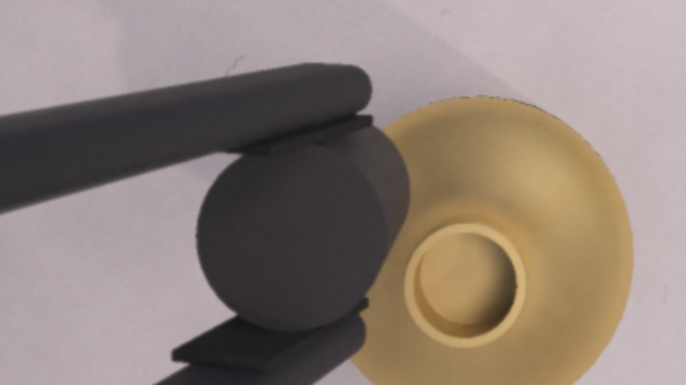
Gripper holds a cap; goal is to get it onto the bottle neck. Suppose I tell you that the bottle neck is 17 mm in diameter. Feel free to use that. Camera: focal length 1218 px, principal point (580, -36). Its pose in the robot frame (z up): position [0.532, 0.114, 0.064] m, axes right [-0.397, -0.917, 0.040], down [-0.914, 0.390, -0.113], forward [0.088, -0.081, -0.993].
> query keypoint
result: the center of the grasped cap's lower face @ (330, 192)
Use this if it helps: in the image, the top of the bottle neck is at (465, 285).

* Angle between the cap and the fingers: 16°
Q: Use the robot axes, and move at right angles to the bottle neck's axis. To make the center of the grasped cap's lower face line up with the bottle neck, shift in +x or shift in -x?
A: -x
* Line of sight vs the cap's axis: 15°
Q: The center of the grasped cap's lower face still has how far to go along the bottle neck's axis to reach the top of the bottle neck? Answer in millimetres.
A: Unclear when looking along the axis: about 0 to 11 mm. A look from the side would settle it.
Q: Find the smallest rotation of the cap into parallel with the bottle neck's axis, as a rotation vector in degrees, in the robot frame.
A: [3, 6, 0]
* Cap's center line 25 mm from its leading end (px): (292, 235)
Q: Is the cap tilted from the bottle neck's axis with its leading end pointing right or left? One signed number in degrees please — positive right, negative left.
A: 0
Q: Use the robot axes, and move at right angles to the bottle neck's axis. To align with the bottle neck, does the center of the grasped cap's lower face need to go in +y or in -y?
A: -y
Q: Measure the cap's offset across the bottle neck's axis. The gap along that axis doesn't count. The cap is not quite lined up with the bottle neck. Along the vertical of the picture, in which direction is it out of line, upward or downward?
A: Upward
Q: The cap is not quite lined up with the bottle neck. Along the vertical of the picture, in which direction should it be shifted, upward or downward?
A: Downward
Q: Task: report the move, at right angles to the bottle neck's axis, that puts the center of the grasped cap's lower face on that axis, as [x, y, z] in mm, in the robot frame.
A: [-18.6, -11.6, 0.0]
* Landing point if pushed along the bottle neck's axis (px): (332, 191)
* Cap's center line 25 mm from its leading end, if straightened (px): (294, 208)
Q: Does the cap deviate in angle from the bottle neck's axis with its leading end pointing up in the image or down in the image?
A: Up
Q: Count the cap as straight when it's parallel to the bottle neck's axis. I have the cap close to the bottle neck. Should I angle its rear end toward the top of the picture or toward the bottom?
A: Top
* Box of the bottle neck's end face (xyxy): [402, 221, 528, 349]
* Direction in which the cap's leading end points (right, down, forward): [-0.03, -0.01, 1.00]
